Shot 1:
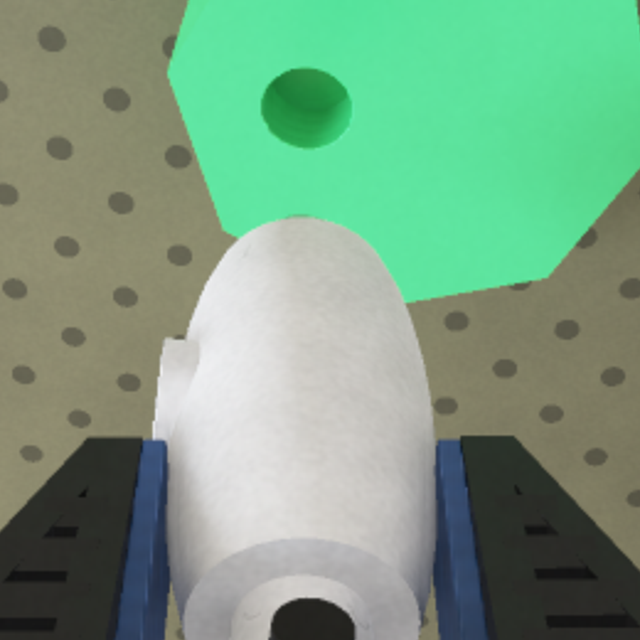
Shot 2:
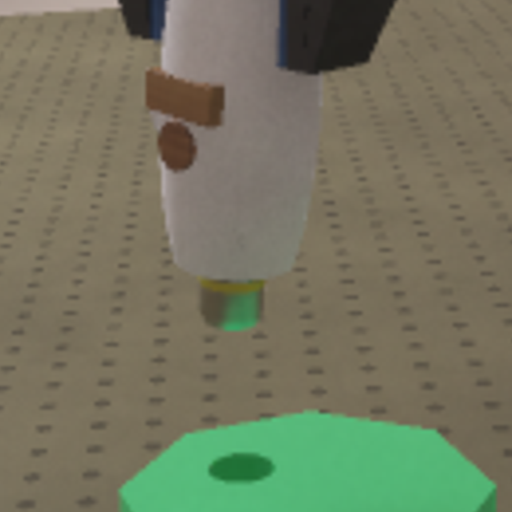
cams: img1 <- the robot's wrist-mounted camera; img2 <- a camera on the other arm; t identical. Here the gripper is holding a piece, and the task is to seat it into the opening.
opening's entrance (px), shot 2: (241, 467)
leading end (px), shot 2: (230, 321)
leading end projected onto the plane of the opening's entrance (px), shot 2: (239, 474)
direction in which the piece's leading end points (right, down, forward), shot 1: [-0.02, -0.57, 0.82]
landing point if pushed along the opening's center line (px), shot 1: (317, 125)
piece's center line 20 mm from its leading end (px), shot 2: (236, 191)
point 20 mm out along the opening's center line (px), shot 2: (235, 350)
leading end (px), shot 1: (301, 247)
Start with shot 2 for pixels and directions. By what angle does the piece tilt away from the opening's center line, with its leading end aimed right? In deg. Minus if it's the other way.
-5
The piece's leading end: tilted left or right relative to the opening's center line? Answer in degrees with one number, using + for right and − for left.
-5
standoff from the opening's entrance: 25.7 mm
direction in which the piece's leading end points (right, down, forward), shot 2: [-0.02, 0.90, 0.44]
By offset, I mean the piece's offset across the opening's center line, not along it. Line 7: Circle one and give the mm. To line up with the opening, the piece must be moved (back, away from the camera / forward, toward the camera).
Back, away from the camera, 2.3 mm
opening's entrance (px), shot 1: (307, 109)
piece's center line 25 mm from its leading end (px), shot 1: (301, 387)
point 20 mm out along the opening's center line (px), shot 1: (294, 201)
